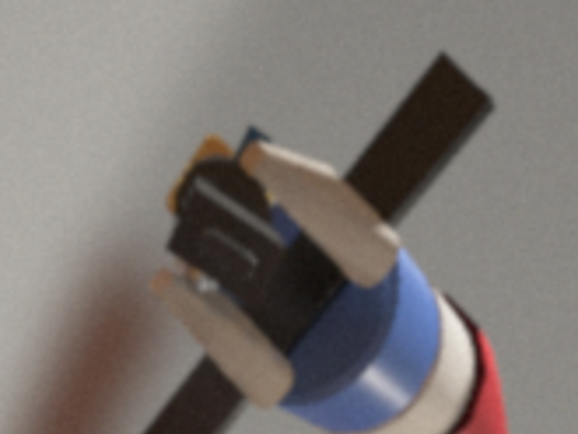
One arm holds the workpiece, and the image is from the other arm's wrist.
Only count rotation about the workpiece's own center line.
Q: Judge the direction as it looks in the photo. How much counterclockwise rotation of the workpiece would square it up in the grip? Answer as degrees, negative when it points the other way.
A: -11

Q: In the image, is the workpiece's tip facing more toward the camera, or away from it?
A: Toward

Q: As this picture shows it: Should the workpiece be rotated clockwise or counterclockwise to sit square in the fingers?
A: Clockwise

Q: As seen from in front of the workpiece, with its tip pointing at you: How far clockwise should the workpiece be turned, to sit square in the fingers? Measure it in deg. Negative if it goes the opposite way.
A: +11

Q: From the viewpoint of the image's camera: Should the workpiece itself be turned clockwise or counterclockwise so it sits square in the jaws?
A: Clockwise
